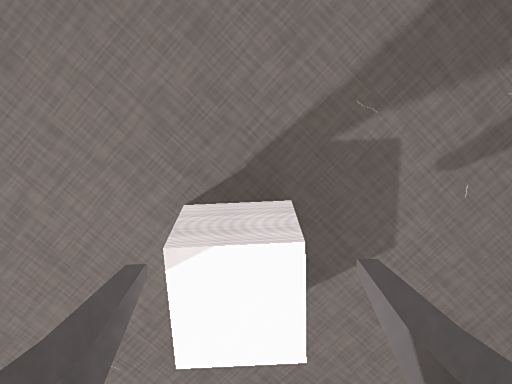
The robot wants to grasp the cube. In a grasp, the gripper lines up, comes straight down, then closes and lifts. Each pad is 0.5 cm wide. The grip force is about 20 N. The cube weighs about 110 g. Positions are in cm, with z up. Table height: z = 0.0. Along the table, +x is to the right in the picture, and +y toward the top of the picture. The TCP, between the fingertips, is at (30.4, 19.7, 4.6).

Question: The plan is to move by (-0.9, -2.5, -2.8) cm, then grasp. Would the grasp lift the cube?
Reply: Yes.

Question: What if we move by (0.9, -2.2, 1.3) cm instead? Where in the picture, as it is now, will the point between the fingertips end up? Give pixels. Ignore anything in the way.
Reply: (277, 341)

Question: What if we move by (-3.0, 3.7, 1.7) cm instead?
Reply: (154, 180)
